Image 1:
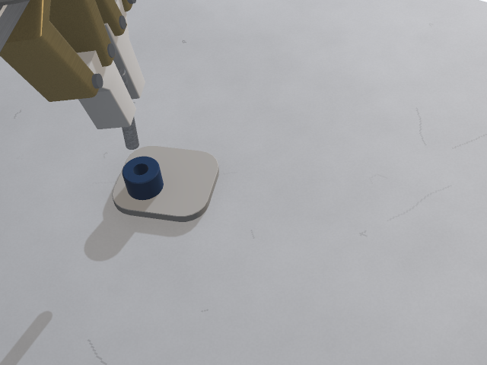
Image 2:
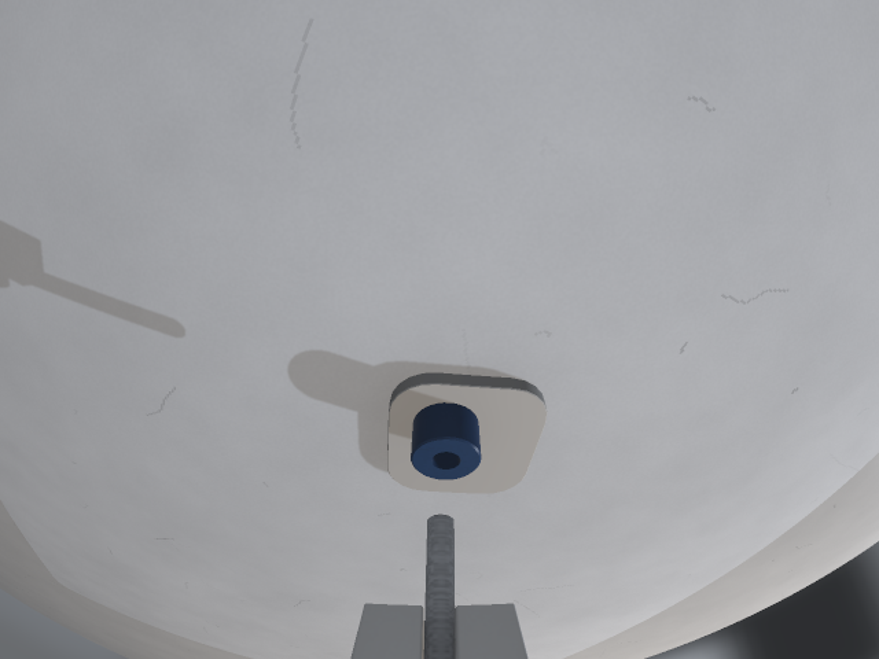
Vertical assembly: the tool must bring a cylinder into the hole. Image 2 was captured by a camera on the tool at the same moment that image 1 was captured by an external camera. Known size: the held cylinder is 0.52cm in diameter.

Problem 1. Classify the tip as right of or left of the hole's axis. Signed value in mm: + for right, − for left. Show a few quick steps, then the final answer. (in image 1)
Tip at (132, 145), hole at (140, 169)
Gap along the axis ≈ 14.8 mm
Pushed straight in, it lands at (139, 171)
Its miss has a component of 1.3 px left
Scale that way ≈ 2.51 px/mm
Offset = 1.3 / 2.51 = 0.5 mm
Answer: -0.5
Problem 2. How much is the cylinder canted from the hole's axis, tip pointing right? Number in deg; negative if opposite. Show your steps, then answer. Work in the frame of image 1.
Tip at (132, 145)
10 mm back along its center line: (128, 127)
If it were straight, that would be at (127, 126)
The difference has a component of 1.5 px right
At about 2.69 px/mm, that's 1.5 / 2.69 = 0.6 mm
Its rear end leans asin(0.6 / 10) = 3° that way, so its tip points left
Answer: -3
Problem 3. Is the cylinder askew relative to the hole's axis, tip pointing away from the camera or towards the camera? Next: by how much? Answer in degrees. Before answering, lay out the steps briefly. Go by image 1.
If it were straight, the cylinder would be seen about 46° from end-on
It's seen about 45° from end-on
Its rear end leans 46 - 45 = 1° towards the camera, so its tip points away from the camera
Answer: Away, 1°
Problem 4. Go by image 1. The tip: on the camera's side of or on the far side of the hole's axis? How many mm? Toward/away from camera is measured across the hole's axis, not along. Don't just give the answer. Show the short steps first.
Image 1: tip at (132, 145), hole at (140, 169)
Image 2: tip at (440, 519), hole at (446, 460)
Let g be the gap along the axis, d the offset away from image 1's camera, and s the offset to the right in image 1
s ≈ -0.5 mm
In image 1 it looks 9.7 mm out along the axis: 0.7 g + 0.72 d = 9.7
In image 2 it looks 11.7 mm out along the axis: 0.79 g - 0.24 d + 0.56 s = 11.7
Solving: g = 14.9 mm, d = -1.0 mm
Answer: Camera's side, 1.0 mm
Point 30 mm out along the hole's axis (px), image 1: (125, 114)
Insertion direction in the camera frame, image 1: [0.08, 0.66, 0.75]
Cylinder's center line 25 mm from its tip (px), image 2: (439, 644)
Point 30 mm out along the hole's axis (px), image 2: (446, 590)
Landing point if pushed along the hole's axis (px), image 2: (440, 460)
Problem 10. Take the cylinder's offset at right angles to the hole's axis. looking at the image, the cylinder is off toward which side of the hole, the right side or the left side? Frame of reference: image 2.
the left side
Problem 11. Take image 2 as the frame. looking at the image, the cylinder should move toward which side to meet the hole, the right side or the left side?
the right side
